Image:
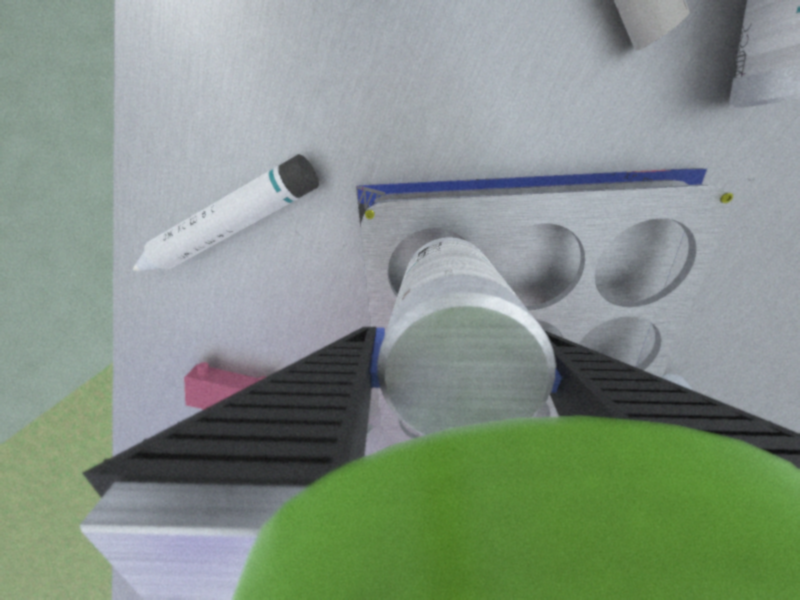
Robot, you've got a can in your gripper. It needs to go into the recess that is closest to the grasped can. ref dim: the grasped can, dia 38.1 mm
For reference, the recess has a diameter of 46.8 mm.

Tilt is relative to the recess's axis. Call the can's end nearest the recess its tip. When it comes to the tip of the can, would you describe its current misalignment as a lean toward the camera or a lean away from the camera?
Away

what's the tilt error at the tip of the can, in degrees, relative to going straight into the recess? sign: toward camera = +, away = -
-8°

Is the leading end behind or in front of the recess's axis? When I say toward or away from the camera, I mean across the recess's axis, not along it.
in front

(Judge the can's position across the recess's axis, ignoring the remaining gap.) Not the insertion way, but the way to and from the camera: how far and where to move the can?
3.4 mm farther from the camera

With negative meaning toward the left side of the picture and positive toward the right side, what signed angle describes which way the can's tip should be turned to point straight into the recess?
-2°

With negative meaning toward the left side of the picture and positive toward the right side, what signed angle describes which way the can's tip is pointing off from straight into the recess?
+2°

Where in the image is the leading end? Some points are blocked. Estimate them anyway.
(447, 279)

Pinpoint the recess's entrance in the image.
(432, 273)

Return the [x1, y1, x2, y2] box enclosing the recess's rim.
[387, 228, 478, 312]

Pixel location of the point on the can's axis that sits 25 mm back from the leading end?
(450, 297)

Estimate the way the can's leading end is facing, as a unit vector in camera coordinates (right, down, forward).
[0.10, -0.33, 0.94]

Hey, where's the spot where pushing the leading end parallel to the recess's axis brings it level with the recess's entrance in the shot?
(443, 264)

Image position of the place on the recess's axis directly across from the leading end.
(435, 288)

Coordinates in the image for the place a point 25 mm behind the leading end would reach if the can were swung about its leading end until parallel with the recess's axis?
(454, 304)
